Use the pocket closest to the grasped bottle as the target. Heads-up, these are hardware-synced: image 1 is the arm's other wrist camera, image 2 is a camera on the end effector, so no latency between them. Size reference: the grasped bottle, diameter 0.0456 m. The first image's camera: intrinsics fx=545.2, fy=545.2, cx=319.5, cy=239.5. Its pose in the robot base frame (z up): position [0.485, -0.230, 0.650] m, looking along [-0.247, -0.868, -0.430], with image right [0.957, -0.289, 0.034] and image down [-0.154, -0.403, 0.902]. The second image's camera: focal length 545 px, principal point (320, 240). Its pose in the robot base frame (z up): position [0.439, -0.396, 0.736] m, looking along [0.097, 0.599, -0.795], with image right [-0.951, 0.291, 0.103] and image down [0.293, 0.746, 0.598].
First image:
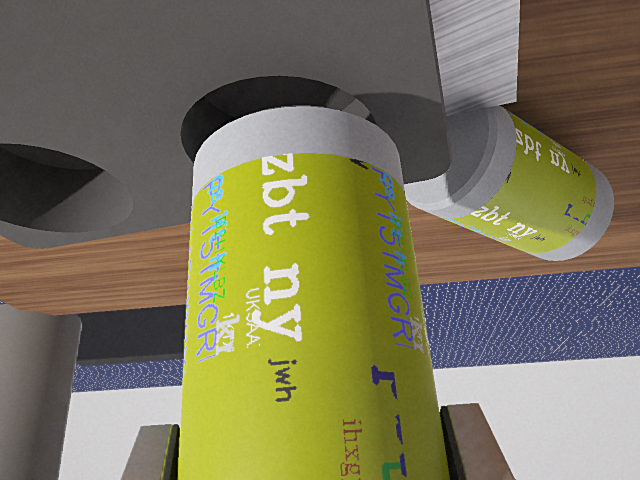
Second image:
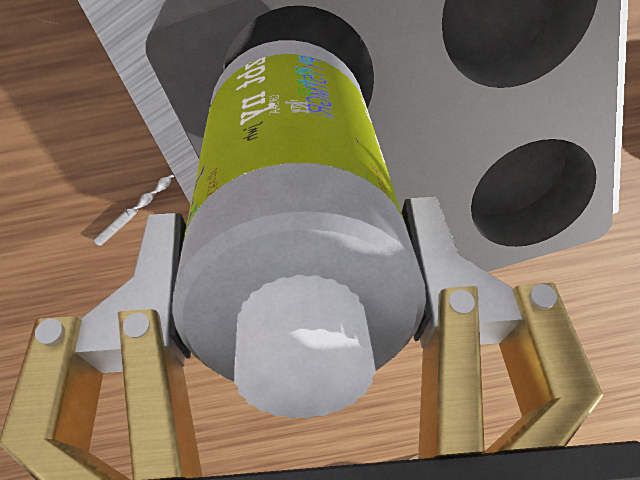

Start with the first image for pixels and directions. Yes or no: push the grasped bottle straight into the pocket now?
No. Shift the grasped bottle 4 mm left and 5 mm to the far side. Then slide it straight in.
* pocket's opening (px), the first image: (280, 144)
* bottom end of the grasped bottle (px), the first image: (297, 167)
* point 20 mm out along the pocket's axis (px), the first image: (281, 217)
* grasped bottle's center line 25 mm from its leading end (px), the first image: (302, 268)
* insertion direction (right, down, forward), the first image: [-0.03, -0.90, 0.43]
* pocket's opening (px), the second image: (298, 86)
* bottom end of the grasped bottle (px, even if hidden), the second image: (288, 114)
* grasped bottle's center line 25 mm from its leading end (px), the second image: (290, 156)
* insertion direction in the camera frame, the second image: [-0.10, -0.60, 0.79]
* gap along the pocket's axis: 10 mm
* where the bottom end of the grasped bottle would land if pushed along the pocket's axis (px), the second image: (286, 101)
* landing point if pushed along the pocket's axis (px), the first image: (296, 131)
